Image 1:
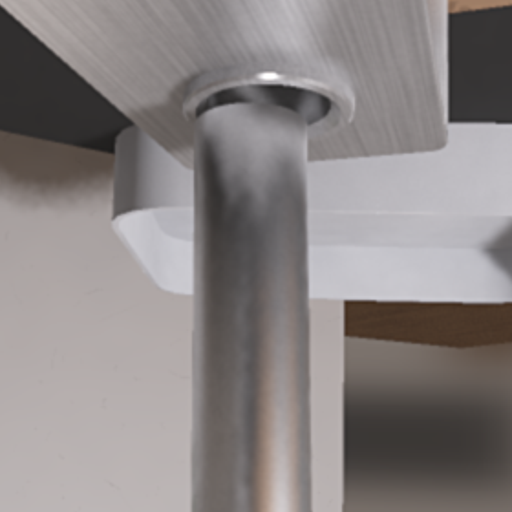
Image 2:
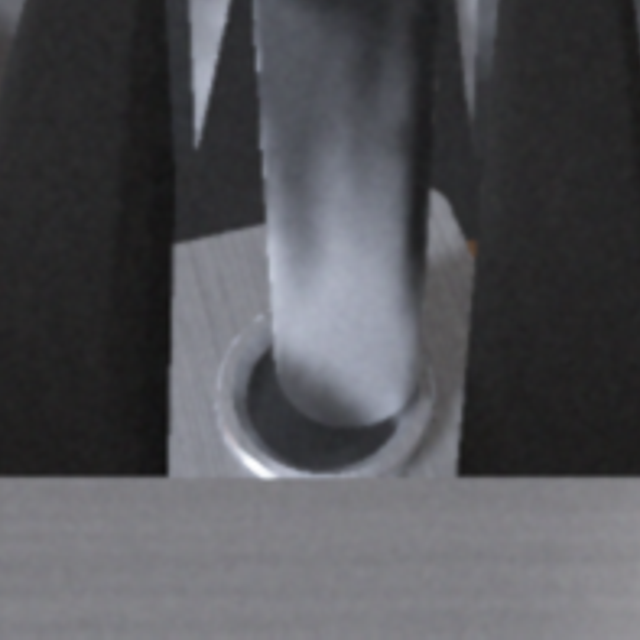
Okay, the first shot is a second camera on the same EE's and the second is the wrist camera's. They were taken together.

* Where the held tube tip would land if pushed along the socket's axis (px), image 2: (348, 362)
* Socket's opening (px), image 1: (268, 116)
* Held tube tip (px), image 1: (250, 127)
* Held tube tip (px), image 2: (348, 360)
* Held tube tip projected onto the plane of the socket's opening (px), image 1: (250, 124)
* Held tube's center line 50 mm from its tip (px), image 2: (347, 54)
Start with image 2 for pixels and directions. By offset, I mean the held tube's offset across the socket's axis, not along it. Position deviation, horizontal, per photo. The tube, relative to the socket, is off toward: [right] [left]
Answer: Right
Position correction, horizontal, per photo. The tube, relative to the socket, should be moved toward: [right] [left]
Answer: Left
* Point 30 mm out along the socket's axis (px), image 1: (263, 327)
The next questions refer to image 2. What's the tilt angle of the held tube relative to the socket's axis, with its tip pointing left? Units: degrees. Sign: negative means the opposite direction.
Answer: -1
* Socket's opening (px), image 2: (326, 387)
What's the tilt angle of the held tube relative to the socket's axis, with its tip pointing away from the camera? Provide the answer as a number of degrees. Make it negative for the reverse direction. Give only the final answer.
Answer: 1
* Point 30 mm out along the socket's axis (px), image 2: (330, 217)
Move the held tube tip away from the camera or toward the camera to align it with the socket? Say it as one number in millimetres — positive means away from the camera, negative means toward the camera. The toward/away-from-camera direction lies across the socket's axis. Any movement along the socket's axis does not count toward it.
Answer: -3
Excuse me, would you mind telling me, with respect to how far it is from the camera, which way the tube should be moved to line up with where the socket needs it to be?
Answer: Nearer the camera
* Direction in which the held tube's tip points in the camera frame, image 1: [0.00, -0.99, 0.15]
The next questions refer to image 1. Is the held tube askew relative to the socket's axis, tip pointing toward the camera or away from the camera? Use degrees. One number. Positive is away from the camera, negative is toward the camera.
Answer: 1
